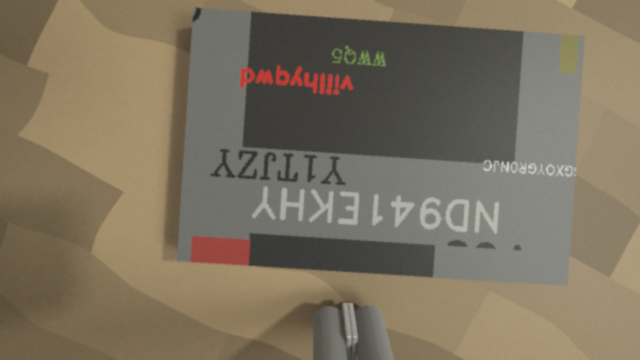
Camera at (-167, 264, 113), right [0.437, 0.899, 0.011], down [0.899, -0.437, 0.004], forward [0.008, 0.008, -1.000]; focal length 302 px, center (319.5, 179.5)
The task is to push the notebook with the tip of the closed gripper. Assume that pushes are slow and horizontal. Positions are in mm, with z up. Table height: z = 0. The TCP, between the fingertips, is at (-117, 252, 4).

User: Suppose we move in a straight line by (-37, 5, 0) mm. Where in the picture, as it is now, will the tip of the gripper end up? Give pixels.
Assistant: (313, 218)

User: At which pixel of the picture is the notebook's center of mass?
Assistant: (378, 149)

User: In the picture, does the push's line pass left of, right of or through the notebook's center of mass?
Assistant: Left of it

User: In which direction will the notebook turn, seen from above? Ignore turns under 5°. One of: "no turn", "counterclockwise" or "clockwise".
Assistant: clockwise
